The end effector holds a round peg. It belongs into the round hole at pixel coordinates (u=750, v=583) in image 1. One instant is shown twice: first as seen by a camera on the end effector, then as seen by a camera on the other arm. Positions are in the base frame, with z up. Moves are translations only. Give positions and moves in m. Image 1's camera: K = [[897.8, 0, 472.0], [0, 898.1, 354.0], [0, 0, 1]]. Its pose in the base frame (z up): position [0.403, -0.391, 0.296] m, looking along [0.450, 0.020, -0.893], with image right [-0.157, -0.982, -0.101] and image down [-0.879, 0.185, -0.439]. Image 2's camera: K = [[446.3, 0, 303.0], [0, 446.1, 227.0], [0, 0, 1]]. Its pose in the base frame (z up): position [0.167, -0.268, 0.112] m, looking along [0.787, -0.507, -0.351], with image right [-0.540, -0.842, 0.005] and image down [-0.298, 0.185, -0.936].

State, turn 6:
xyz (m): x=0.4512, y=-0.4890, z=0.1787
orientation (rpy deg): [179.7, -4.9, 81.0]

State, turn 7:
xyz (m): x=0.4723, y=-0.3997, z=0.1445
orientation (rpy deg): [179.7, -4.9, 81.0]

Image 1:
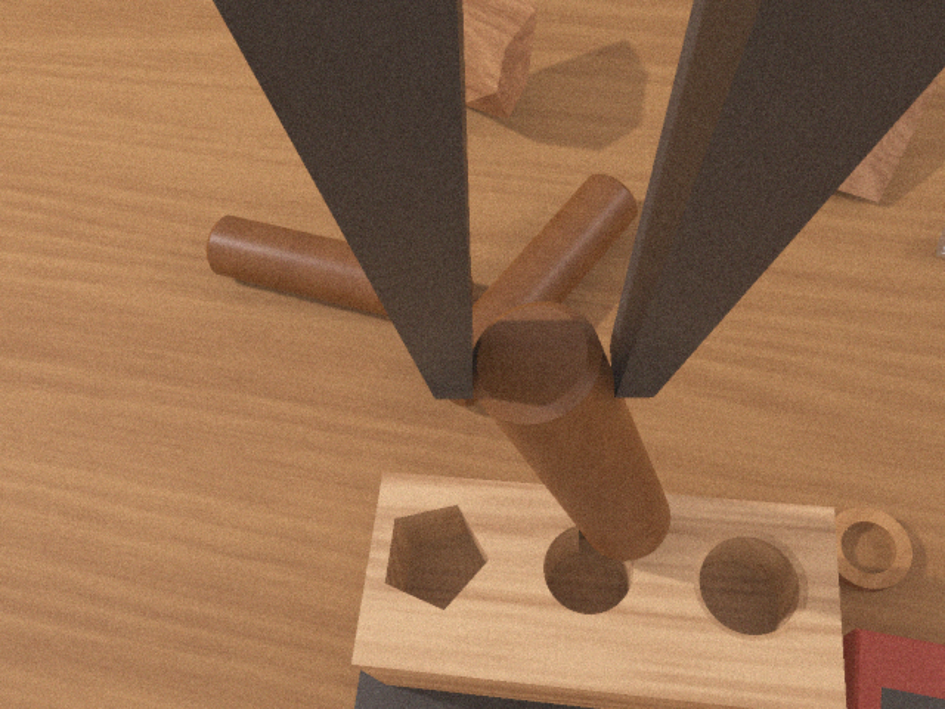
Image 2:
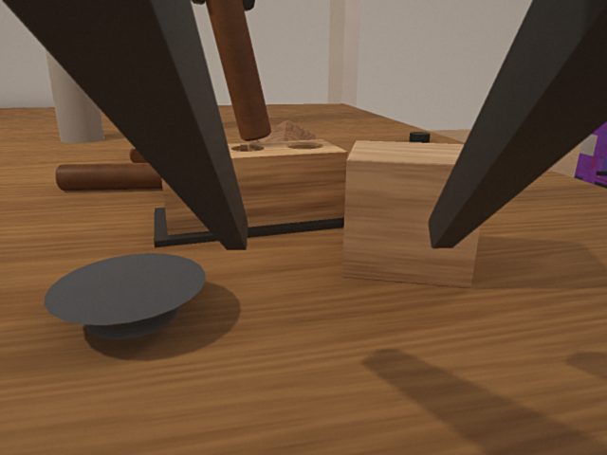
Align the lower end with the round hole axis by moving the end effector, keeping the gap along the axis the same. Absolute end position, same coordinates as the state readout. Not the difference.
x=0.4511, y=-0.4277, z=0.1445
